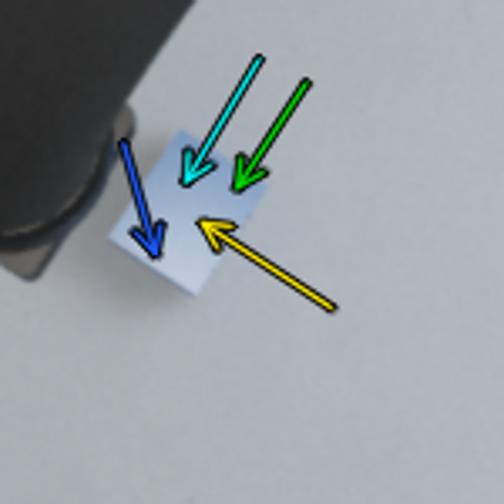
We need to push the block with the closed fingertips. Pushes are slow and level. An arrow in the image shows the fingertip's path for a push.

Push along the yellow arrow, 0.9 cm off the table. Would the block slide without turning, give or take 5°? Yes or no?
Yes
